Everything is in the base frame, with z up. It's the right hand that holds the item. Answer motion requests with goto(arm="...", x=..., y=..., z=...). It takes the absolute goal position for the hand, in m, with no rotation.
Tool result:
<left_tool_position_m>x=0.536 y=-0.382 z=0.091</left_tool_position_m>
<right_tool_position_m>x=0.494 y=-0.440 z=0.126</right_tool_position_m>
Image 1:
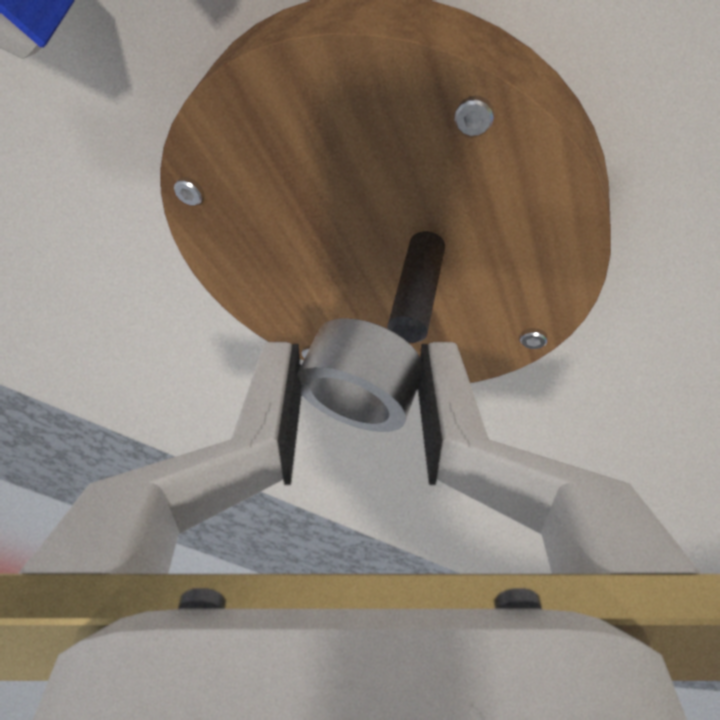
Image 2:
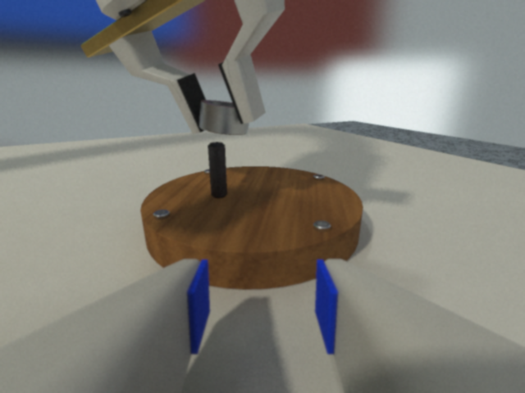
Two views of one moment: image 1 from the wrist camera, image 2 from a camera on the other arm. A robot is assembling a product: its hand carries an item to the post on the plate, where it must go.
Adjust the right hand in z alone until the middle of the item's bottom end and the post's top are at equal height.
goto(arm="right", x=0.494, y=-0.440, z=0.119)
